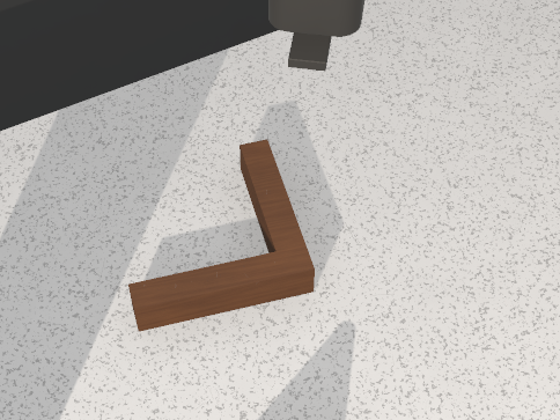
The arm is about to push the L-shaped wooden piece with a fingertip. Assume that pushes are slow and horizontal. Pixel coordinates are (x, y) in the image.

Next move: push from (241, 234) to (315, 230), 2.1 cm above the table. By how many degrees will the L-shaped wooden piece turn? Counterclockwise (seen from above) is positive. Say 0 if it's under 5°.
-13
